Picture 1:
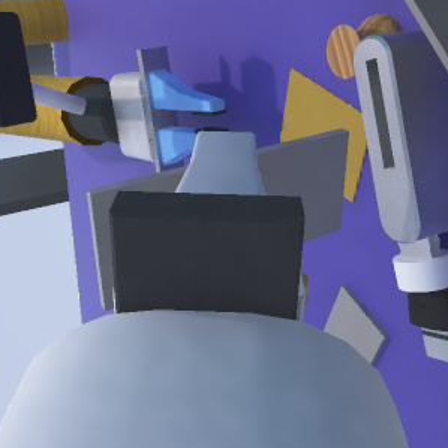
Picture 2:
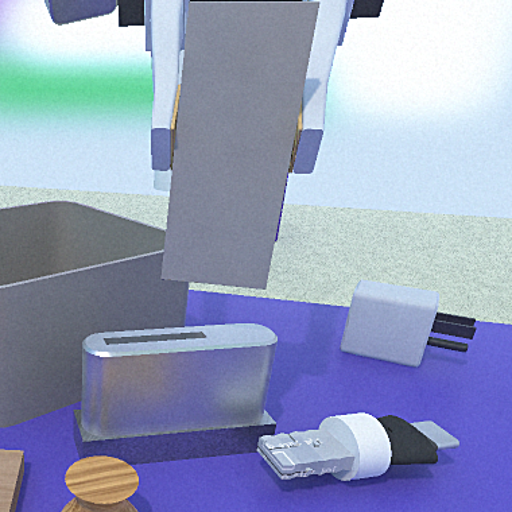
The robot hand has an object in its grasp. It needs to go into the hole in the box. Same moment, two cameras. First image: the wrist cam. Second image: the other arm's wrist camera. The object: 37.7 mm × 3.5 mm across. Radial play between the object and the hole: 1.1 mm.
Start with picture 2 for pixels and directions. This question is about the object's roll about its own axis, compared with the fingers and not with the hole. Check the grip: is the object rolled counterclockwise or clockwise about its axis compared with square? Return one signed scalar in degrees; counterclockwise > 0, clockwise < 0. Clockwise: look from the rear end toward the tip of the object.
0
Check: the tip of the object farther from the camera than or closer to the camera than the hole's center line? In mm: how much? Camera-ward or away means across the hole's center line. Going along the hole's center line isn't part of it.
Farther, 6 mm
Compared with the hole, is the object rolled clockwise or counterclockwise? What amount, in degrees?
Clockwise, 23 degrees
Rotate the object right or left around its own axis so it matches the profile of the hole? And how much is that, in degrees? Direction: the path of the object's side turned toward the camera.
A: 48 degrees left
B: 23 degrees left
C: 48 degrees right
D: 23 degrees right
D
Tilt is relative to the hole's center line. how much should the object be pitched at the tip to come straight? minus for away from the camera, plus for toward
-2°
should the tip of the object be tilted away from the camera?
yes
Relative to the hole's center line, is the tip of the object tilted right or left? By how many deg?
Left, 1 degree
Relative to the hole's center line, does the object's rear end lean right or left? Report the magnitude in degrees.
Right, 1 degree
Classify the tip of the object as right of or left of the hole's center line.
Right
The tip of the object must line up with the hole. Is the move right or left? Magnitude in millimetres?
Left, 19 mm
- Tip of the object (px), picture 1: (341, 180)
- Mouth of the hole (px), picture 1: (380, 114)
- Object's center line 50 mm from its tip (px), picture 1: (216, 217)
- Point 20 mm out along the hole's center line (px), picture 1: (336, 122)
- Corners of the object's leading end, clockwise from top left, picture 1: (342, 127), (349, 131), (341, 229), (334, 225)
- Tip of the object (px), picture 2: (212, 283)
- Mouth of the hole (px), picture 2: (155, 338)
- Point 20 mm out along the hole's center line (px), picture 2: (159, 288)
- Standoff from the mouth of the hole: 21 mm
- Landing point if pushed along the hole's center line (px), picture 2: (205, 335)
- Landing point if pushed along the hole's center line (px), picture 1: (387, 168)
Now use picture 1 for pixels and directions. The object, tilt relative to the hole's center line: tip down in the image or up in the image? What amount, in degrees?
Up, 2 degrees
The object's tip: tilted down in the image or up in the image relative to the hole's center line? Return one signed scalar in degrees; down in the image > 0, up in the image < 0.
-2
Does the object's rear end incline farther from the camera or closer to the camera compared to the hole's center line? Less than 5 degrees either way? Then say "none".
none
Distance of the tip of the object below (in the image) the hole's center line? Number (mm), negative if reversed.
20
